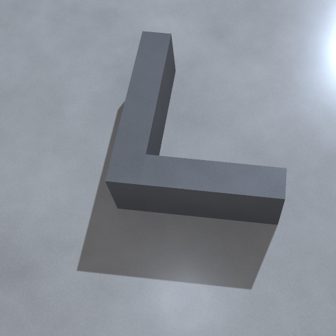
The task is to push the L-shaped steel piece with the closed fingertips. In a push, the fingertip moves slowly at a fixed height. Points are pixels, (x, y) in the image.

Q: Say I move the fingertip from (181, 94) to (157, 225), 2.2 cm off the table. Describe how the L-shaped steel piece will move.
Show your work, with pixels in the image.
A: In the image, it goes mostly down.
The center of mass is at (172, 147). Projected to the push's height, it's at (172, 142).
The push's line passes through the center of mass.
Pushing down, through the center of mass, slides it with almost no turn.
Answer: It slides along with almost no turn.
